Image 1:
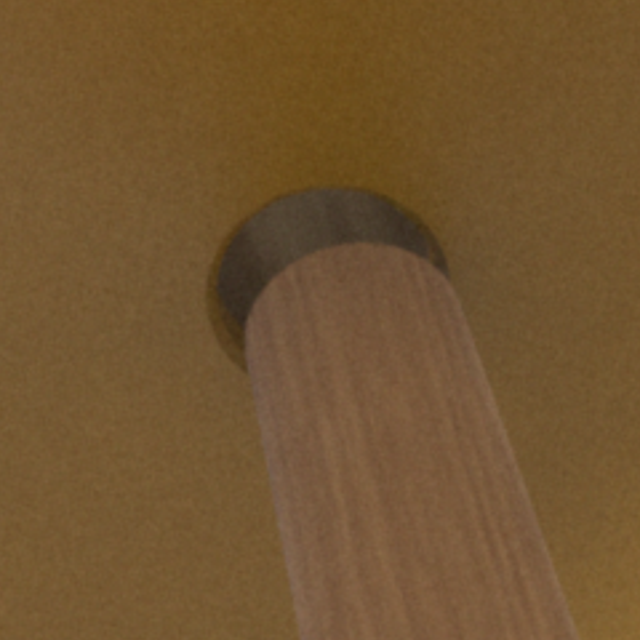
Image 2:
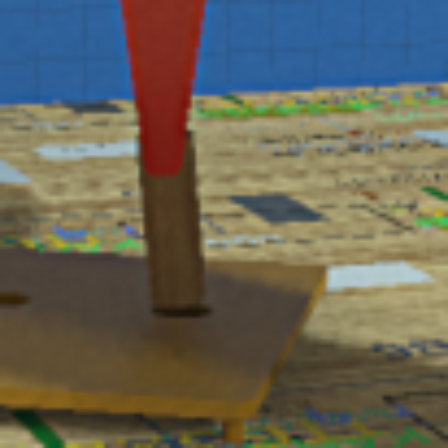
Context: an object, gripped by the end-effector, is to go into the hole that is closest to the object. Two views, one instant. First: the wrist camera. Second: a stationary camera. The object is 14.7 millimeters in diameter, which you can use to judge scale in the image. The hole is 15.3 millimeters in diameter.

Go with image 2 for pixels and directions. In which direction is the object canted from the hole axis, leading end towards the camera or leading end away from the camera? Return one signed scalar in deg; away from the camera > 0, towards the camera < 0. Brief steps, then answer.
If it were straight, the object would be seen about 75° from end-on
It's seen about 73° from end-on
Its rear end leans 75 - 73 = 2° towards the camera, so its leading end points away from the camera
Answer: 2
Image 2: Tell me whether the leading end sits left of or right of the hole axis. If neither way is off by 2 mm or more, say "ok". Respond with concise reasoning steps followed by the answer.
Leading end at (178,298), hole at (182,309)
Gap along the axis ≈ 3.5 mm
Pushed straight in, it lands at (178,311)
Its miss has a component of 4.2 px left
Scale that way ≈ 3.86 px/mm
Offset = 4.2 / 3.86 = 1.1 mm
Answer: ok
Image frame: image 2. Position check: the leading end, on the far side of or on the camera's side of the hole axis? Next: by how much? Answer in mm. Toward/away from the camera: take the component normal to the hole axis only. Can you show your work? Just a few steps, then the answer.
Image 2: leading end at (178,298), hole at (182,309)
Image 1: leading end at (353,334), hole at (328,293)
Let g be the gap along the axis, d the offset away from image 2's camera, and s the offset to the right in image 2
s ≈ -1.1 mm
In image 2 it looks 3.0 mm out along the axis: 0.97 g + 0.26 d = 3.0
In image 1 it looks 1.1 mm across the axis (right is positive): -0.98 d + 0.2 s = 1.1
Solving: g = 3.5 mm, d = -1.3 mm
Answer: 1.3 mm to the camera's side
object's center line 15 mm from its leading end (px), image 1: (394,485)
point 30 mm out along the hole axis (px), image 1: (387,576)
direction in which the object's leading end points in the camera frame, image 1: [-0.05, -0.42, 0.91]
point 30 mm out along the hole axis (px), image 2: (183,196)
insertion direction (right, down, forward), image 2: [-0.02, 0.97, 0.24]
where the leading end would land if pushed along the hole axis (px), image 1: (347,307)
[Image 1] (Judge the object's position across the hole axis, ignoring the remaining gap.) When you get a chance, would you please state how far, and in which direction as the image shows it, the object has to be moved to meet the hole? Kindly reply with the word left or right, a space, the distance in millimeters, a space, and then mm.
left 1.1 mm
